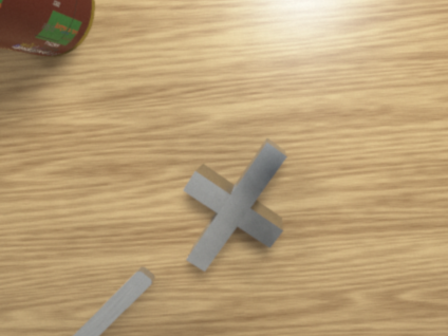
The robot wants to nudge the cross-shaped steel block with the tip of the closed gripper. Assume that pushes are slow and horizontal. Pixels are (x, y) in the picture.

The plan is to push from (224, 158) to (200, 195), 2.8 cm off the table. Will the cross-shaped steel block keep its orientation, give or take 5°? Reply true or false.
false
